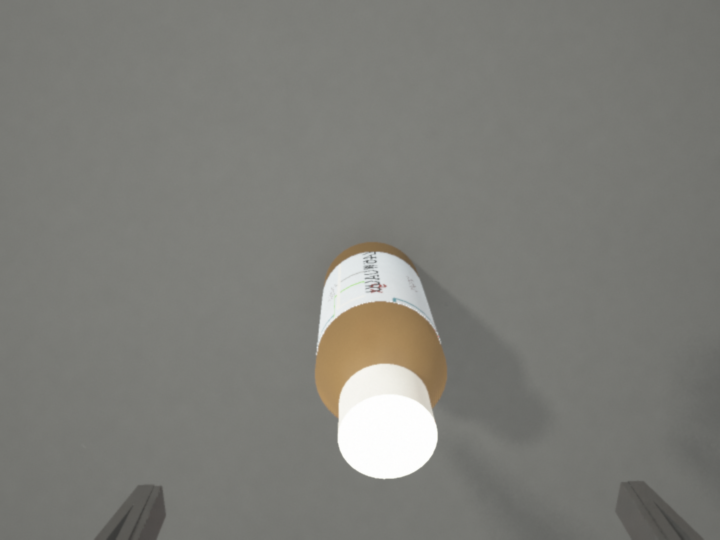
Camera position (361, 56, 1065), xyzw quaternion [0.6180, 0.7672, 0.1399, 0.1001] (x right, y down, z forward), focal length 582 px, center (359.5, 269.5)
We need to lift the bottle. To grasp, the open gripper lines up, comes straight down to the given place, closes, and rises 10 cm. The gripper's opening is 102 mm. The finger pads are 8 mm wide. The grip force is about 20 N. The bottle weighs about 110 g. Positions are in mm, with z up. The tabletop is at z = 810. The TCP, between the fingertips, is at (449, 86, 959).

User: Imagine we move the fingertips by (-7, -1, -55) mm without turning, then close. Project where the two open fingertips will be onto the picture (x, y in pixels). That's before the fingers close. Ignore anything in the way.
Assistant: (217, 355) and (545, 354)

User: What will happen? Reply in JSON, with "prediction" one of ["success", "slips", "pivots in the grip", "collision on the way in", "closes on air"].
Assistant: {"prediction": "slips"}

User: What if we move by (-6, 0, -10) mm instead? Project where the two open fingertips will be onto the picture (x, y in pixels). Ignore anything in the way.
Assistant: (180, 448) and (607, 445)

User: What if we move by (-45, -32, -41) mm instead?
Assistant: (105, 232) and (497, 232)

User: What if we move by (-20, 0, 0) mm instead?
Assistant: (174, 427) and (649, 424)

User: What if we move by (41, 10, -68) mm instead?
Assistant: (236, 459) and (520, 457)

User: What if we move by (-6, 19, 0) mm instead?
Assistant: (254, 491) and (706, 487)

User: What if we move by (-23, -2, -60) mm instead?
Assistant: (224, 301) and (554, 300)
